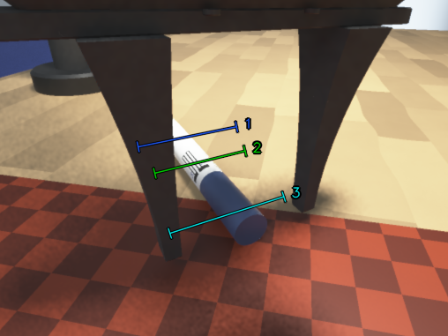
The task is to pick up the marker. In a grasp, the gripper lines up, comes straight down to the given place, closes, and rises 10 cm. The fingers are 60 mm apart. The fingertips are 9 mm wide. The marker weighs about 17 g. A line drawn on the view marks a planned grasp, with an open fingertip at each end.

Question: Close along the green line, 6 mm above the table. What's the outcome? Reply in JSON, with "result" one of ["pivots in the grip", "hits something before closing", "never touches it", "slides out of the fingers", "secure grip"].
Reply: {"result": "secure grip"}
